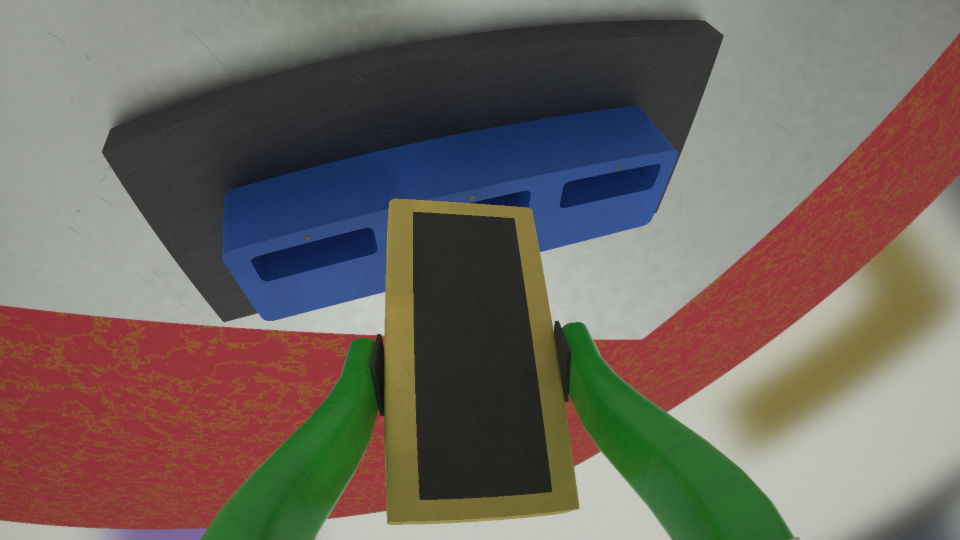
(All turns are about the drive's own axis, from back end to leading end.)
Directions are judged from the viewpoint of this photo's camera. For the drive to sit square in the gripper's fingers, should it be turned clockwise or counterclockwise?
counterclockwise
